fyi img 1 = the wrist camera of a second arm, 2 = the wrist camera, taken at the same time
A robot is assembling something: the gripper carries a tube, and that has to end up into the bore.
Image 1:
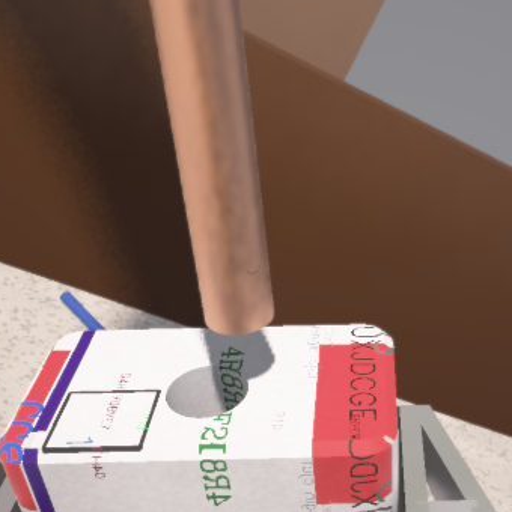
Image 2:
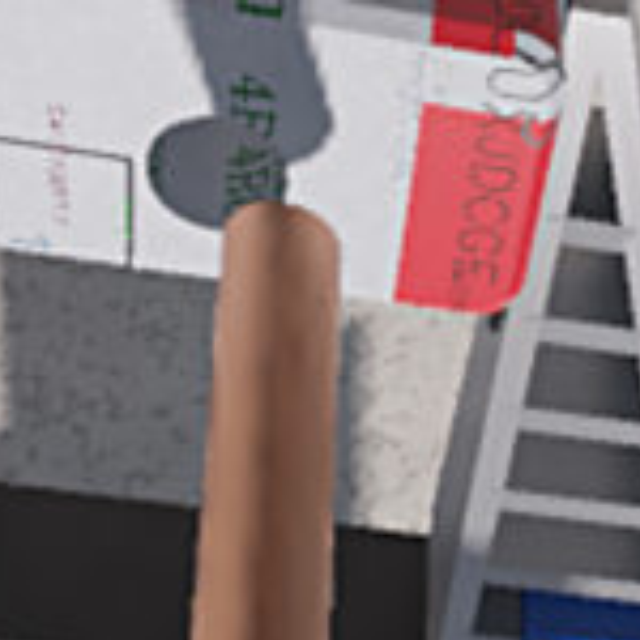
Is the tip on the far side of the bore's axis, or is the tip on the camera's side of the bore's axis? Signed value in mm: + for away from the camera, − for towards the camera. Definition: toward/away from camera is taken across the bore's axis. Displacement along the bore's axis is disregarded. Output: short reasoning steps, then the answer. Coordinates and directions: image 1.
Image 1: tip at [239, 315], bore at [207, 390]
Image 2: tip at [282, 249], bore at [217, 175]
Let g be the gap along the axis, d the offset away from image 1's camera, and s the offset to the right in image 1
s ≈ 5.4 mm
In image 1 it looks 8.4 mm out along the axis: 0.78 g + 0.62 d - 0.02 s = 8.4
In image 2 it looks 4.1 mm out along the axis: 0.66 g - 0.73 d - 0.19 s = 4.1
Solving: g = 9.6 mm, d = 1.7 mm
Answer: +1.7
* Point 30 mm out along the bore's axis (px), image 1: [167, 171]
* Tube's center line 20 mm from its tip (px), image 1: [218, 163]
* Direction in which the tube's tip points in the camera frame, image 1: [0.01, 0.83, 0.56]
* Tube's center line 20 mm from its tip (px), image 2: [270, 464]
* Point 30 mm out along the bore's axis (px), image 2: [193, 489]
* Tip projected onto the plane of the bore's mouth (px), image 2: [287, 154]
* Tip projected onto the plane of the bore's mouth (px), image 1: [248, 375]

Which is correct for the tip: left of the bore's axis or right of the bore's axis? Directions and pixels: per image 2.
Right

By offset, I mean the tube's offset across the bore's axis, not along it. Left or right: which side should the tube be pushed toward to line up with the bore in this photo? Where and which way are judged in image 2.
left

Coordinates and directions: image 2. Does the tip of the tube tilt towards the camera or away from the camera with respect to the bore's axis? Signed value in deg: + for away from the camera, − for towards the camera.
0
